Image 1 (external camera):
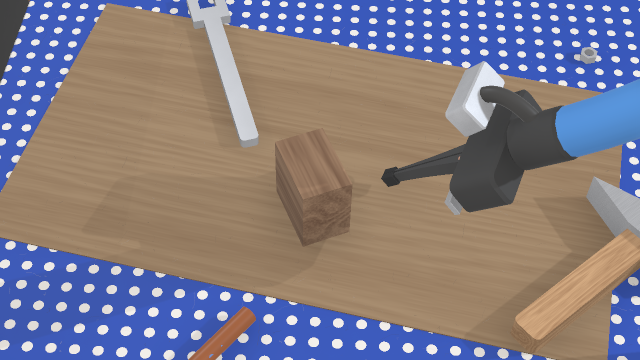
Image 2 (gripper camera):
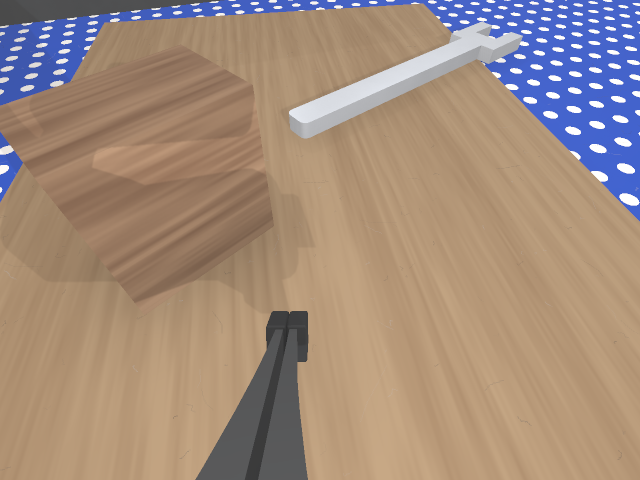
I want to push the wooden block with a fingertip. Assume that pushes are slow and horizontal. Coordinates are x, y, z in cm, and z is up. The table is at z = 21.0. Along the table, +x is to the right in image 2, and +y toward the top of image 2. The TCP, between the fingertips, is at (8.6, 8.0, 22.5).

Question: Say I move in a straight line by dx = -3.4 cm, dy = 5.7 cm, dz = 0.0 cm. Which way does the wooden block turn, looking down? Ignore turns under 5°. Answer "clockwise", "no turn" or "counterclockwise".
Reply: counterclockwise

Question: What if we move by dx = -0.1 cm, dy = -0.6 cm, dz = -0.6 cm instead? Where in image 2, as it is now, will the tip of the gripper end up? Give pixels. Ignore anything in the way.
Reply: (287, 352)

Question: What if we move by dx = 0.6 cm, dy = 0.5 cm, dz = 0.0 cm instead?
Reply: (306, 314)
